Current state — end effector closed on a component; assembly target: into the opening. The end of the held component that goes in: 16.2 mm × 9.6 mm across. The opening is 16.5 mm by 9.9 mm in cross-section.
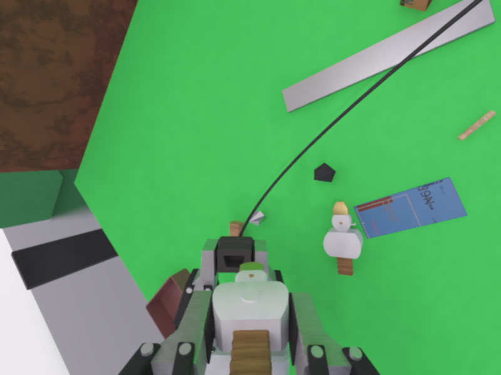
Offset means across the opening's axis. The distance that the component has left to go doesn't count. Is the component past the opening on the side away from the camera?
No
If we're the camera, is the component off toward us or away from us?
toward us
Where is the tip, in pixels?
[251, 264]
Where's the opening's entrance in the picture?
[234, 261]
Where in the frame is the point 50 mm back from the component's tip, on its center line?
[251, 316]
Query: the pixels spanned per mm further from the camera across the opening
1.2
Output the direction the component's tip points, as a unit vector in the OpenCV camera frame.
[0.01, -0.21, 0.98]
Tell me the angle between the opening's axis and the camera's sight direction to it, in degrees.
29°
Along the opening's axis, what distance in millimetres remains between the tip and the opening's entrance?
12.4 mm
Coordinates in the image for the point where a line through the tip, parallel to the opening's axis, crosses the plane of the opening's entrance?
[252, 256]
